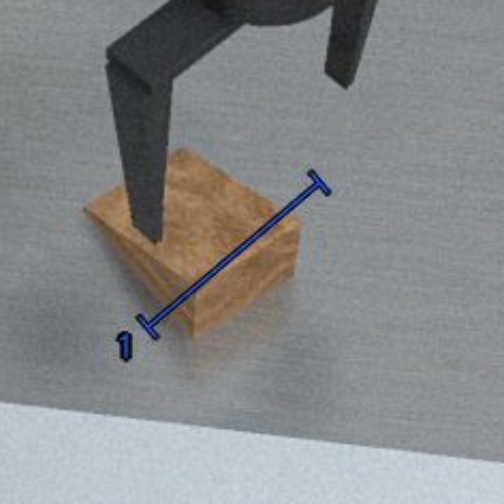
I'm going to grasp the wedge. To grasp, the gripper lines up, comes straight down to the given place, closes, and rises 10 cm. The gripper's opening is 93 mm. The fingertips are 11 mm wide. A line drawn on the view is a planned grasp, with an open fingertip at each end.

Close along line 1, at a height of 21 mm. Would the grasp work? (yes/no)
yes
